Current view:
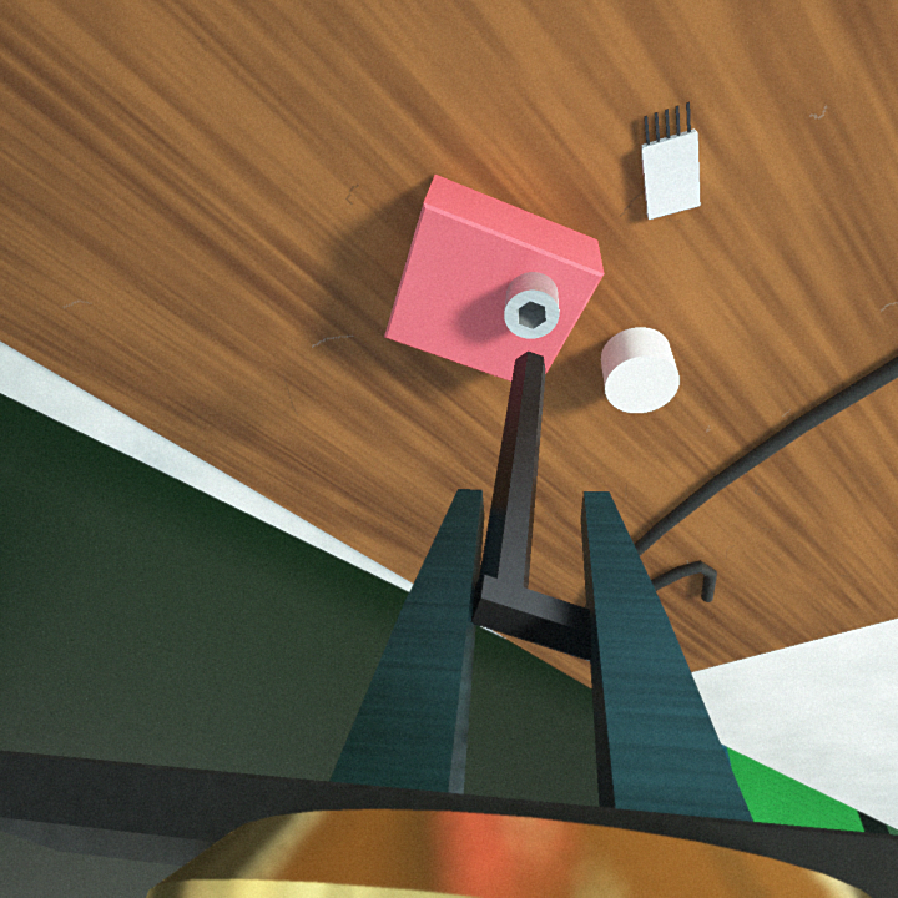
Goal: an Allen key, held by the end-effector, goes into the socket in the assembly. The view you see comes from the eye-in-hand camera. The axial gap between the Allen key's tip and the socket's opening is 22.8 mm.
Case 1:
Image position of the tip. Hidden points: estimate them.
(530, 364)
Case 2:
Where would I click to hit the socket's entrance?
(531, 315)
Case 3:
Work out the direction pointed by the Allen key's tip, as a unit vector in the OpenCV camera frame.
[0.17, -0.64, 0.75]
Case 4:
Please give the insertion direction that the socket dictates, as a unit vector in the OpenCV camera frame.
[0.10, -0.69, 0.72]
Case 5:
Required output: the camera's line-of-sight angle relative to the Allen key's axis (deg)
31.2°
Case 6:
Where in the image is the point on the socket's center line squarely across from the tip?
(531, 364)
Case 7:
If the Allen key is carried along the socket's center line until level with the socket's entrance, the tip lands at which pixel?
(531, 315)
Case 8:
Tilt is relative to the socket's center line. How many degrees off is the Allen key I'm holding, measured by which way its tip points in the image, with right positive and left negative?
3.3°
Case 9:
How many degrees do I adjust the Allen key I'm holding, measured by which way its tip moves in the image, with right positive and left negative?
-3.3°
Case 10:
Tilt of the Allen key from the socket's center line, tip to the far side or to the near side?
Far side
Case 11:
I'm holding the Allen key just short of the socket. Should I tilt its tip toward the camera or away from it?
Toward the camera.
